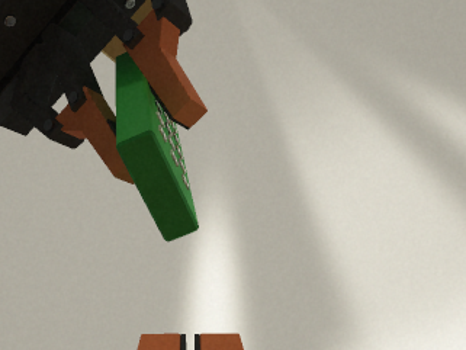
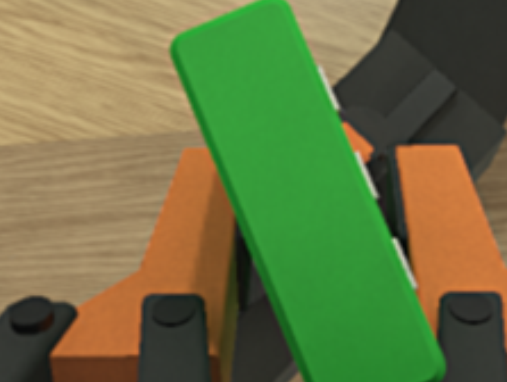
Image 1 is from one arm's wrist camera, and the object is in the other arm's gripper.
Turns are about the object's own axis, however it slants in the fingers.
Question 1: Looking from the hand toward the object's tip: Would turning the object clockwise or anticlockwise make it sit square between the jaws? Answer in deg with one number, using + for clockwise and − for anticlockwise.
+22.9
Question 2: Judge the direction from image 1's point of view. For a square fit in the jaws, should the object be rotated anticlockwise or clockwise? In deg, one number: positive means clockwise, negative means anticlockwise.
-22.9
